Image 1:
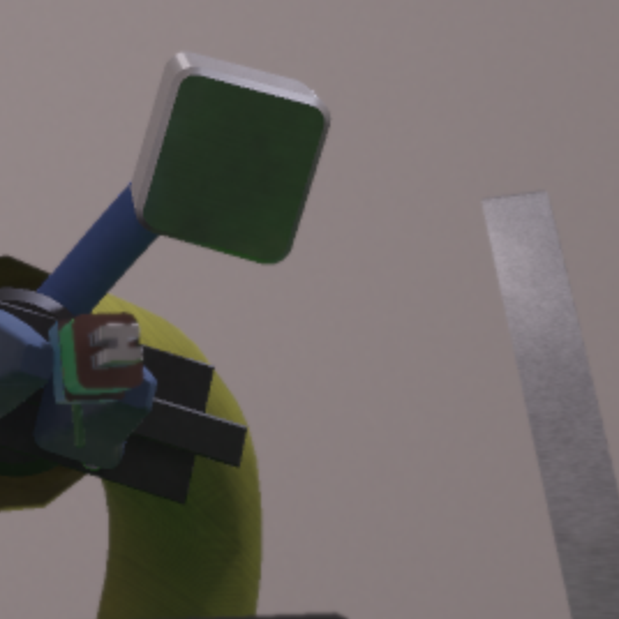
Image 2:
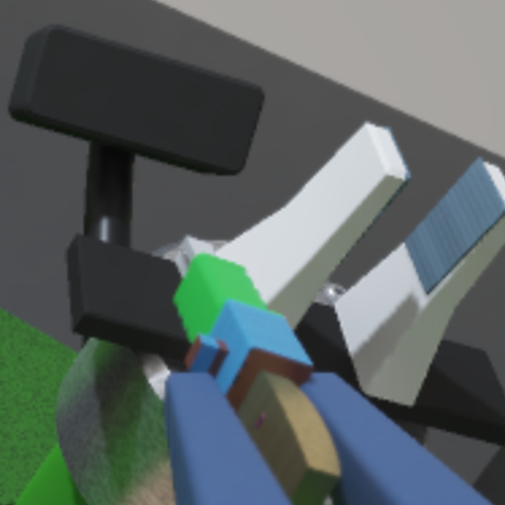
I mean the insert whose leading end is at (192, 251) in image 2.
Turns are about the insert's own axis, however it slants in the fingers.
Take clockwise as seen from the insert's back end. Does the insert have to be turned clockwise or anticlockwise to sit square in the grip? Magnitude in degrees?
anticlockwise, 19.3 degrees

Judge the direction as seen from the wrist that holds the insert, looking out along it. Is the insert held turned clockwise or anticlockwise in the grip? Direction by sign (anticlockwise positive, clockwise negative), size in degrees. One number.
-19.3

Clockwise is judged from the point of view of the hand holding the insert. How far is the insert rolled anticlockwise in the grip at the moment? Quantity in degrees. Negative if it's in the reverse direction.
-19.3
